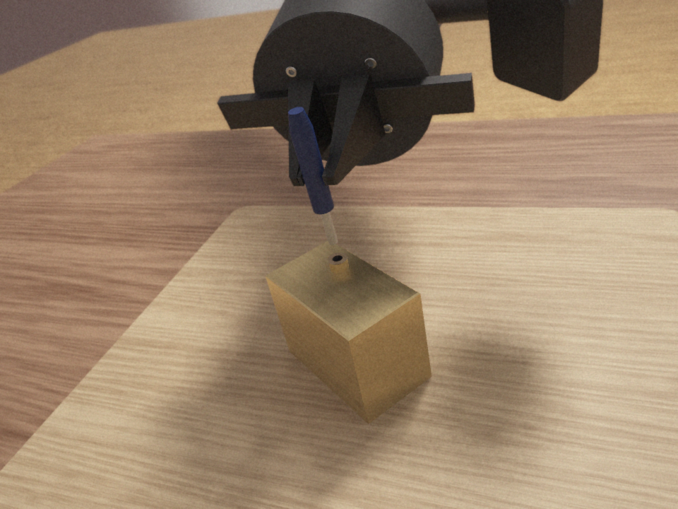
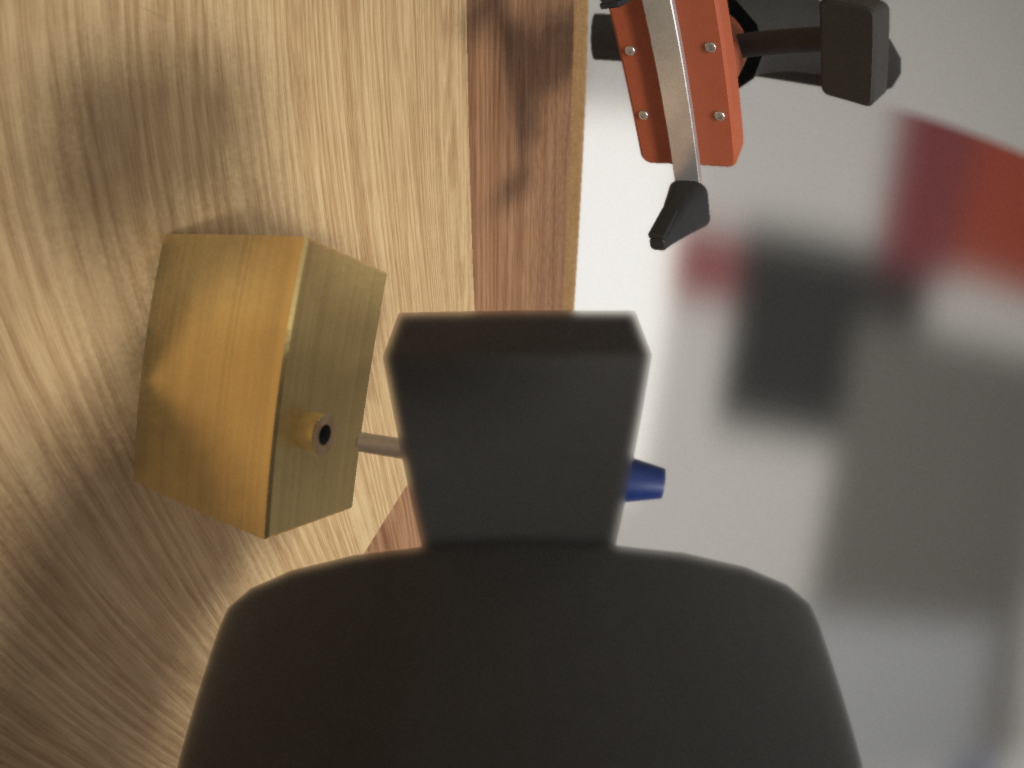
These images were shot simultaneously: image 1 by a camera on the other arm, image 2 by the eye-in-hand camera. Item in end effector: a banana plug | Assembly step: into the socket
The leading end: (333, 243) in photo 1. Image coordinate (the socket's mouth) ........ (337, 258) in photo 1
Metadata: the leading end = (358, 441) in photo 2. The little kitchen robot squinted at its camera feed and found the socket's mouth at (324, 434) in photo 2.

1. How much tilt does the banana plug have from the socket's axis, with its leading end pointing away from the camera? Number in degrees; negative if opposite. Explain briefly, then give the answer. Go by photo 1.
Leading end at (333, 243)
50 mm back along its center line: (303, 135)
If it were straight, that would be at (307, 129)
The difference has a component of 4.3 px nearer to the camera
At about 0.99 px/mm, that's 4.3 / 0.99 = 4.3 mm
Its rear end leans asin(4.3 / 50) = 5° that way, so its leading end points further from the camera
So: 5

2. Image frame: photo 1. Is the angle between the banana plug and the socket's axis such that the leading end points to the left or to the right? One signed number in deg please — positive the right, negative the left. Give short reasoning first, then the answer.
Leading end at (333, 243)
50 mm back along its center line: (303, 135)
If it were straight, that would be at (307, 129)
The difference has a component of 5.6 px to the left
At about 2.76 px/mm, that's 5.6 / 2.76 = 2.0 mm
Its rear end leans asin(2.0 / 50) = 2° that way, so its leading end points to the right
So: 2

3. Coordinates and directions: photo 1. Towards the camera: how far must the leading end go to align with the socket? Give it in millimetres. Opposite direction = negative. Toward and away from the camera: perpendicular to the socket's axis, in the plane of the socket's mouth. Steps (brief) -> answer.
Photo 1: leading end at (333, 243), socket at (337, 258)
Photo 2: leading end at (358, 441), socket at (324, 434)
Let g be the gap along the axis, d the offset away from photo 1's camera, and s the offset to the right in photo 1
s ≈ -0.2 mm
In photo 1 it looks 6.6 mm out along the axis: 0.83 g + 0.55 d = 6.6
In photo 2 it looks -0.4 mm across the axis (down is positive): 0.95 d - 0.3 s = -0.4
Solving: g = 8.3 mm, d = -0.5 mm
So: -0.5
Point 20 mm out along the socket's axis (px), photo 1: (328, 218)
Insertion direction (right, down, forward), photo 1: [0.19, 0.82, 0.55]
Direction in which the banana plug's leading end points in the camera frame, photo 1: [0.21, 0.76, 0.62]
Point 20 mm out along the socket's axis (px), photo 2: (409, 456)
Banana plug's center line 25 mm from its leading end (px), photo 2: (478, 460)
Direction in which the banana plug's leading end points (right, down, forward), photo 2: [-0.98, -0.11, 0.17]
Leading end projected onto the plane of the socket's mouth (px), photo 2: (325, 433)
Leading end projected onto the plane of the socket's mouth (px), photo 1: (337, 259)

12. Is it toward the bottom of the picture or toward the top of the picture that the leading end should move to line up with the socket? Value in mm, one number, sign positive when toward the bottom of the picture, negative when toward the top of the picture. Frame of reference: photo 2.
0.4

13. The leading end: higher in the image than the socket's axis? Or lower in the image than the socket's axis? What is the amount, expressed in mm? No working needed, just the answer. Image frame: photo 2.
0.4 mm higher

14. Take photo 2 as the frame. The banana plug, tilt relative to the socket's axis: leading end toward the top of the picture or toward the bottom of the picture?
Down

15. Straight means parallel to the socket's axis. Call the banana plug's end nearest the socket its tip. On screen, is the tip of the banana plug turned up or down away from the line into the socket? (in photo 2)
down
